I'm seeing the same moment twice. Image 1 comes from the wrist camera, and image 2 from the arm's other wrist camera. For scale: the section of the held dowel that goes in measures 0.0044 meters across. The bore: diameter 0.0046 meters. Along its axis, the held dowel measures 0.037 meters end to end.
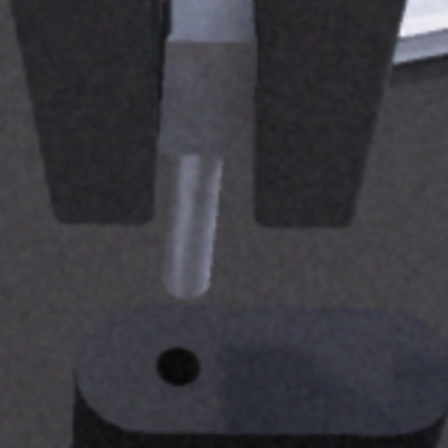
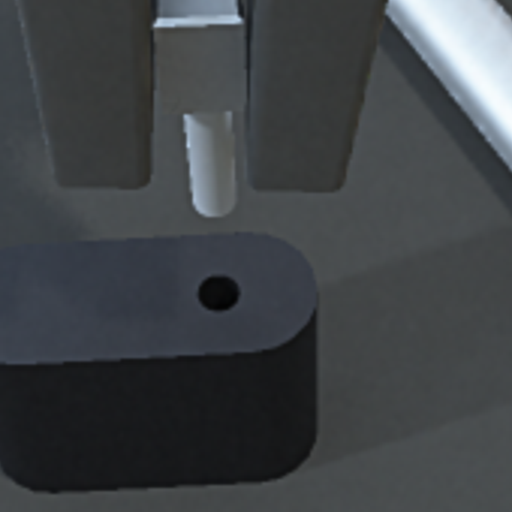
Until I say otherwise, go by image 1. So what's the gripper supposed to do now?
Tilt the held dowel's rear end 4.7 degrees nearer to the camera, pivoting on its tip. Shift the held dowel 0.8 mm further from the camera. Then guide it straight in.
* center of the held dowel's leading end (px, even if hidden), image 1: (185, 283)
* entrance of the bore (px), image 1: (178, 366)
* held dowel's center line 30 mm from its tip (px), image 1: (206, 61)
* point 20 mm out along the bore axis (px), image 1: (191, 256)
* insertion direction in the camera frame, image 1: [-0.07, 0.62, 0.78]
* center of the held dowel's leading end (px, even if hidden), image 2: (214, 200)
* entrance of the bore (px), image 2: (218, 293)
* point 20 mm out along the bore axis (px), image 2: (209, 187)
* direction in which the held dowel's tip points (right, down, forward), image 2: [0.05, 0.55, 0.83]
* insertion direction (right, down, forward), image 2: [0.06, 0.62, 0.79]
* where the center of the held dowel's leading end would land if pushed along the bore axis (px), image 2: (222, 287)
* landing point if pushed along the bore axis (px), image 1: (174, 372)
